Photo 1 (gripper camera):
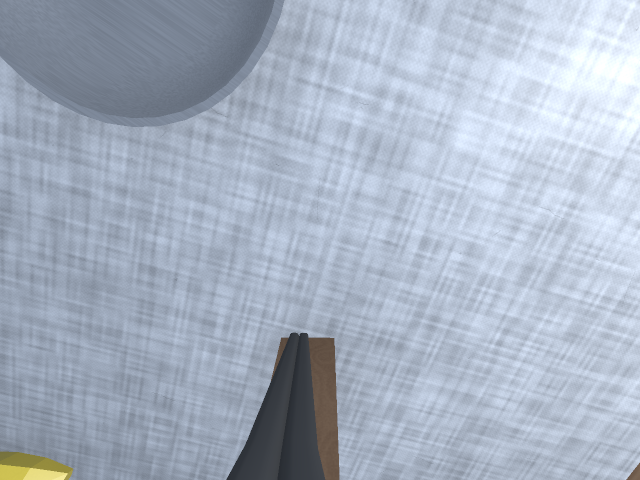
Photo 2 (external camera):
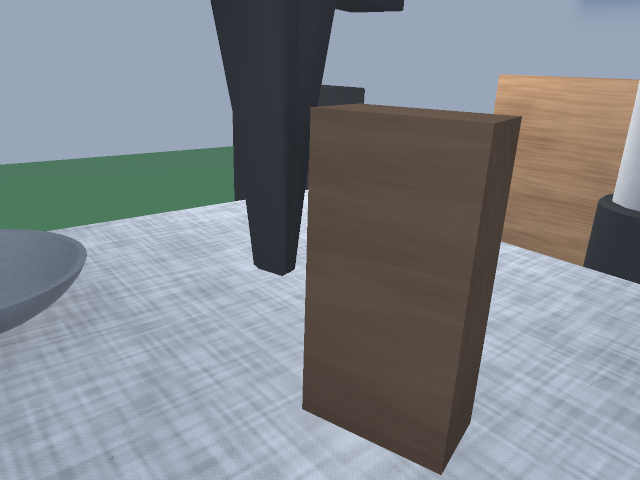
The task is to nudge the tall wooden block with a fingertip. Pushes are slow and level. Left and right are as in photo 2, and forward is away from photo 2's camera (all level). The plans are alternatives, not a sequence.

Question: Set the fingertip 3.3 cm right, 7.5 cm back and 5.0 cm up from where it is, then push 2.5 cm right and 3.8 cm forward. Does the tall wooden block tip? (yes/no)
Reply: yes

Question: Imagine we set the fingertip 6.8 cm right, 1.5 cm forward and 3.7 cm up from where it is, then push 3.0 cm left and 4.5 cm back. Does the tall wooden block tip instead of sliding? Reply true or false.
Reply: true
